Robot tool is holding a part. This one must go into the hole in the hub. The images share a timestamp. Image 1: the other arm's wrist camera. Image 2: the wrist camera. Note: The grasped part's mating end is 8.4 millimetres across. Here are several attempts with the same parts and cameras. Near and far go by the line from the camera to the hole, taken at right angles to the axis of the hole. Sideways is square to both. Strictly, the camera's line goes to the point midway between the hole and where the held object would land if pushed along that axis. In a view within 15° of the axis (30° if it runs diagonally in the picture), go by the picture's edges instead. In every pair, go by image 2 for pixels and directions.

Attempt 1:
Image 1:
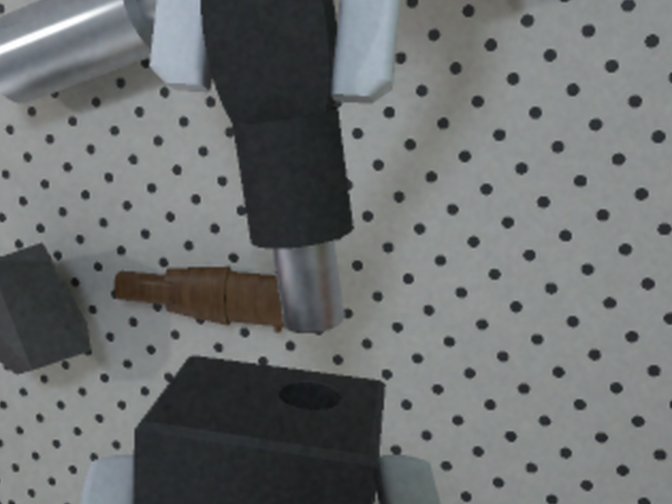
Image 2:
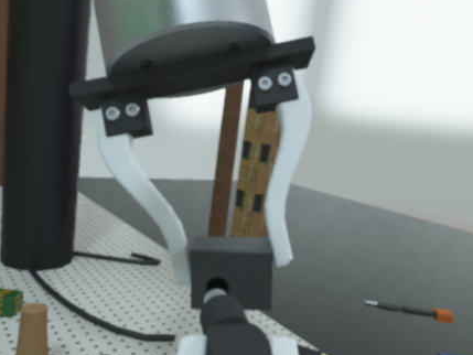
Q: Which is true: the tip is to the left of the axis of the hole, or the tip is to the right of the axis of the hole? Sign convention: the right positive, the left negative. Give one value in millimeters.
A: +0.1
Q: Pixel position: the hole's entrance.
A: (217, 288)
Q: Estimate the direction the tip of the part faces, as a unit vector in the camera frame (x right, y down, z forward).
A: [-0.19, -0.13, 0.97]

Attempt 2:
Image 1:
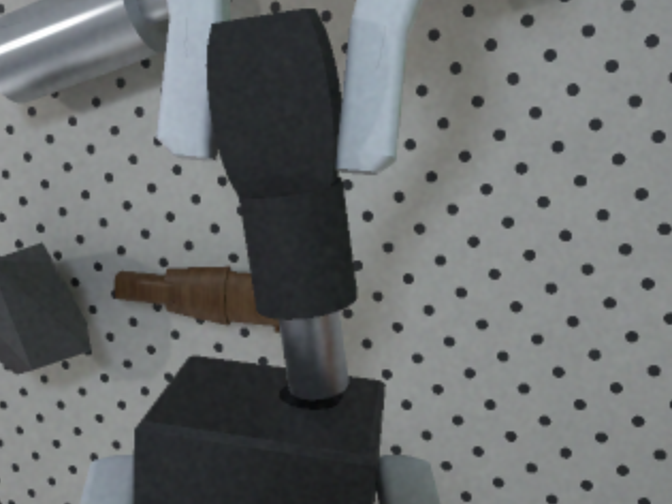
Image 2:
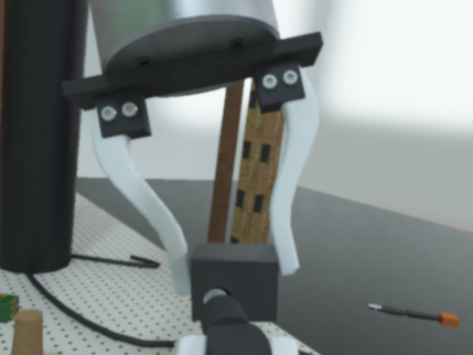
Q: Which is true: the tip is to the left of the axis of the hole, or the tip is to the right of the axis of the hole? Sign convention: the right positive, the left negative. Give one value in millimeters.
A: -1.3
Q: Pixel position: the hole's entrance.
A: (219, 299)
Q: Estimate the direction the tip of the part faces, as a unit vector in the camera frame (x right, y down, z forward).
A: [-0.19, -0.13, 0.97]

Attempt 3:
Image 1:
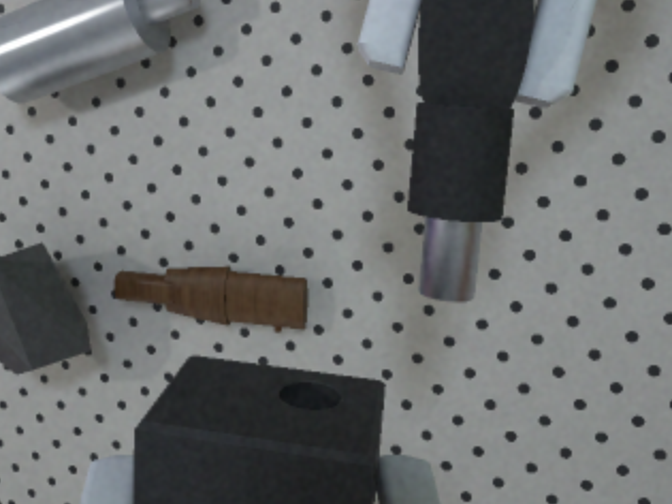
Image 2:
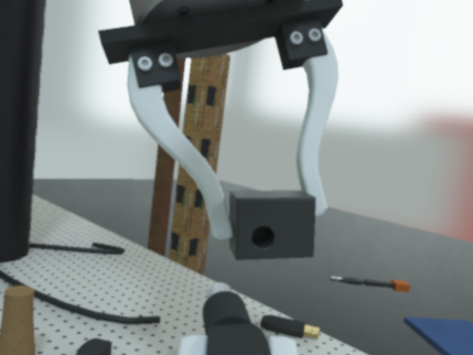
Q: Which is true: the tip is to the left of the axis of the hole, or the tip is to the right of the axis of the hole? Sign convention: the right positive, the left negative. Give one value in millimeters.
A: -23.3
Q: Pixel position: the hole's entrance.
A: (263, 237)
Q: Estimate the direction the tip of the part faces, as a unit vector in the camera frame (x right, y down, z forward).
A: [-0.16, -0.21, 0.96]

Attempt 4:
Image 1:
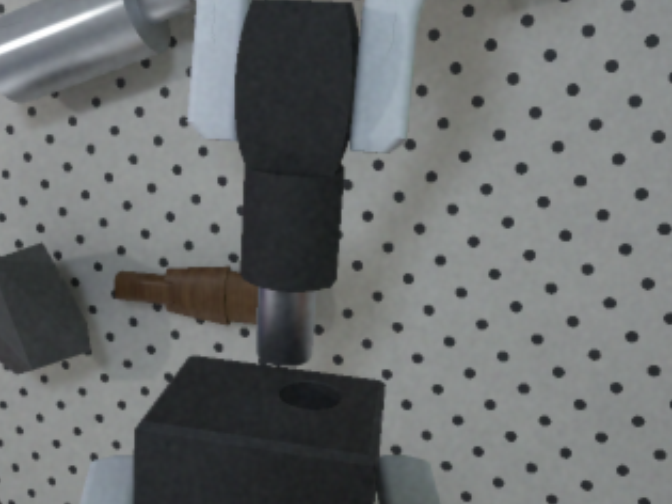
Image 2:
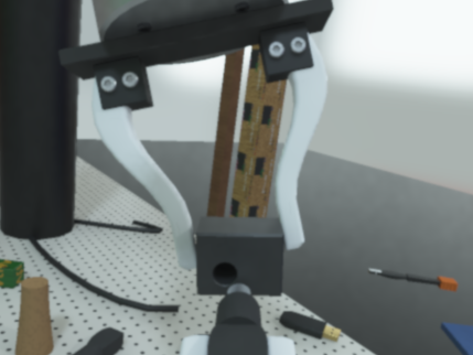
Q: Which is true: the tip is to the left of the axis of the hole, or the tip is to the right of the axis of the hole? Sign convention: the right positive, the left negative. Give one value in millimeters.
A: +5.2
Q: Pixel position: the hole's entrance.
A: (224, 274)
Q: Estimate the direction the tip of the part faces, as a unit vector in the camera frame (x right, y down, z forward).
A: [0.01, -0.19, 0.98]
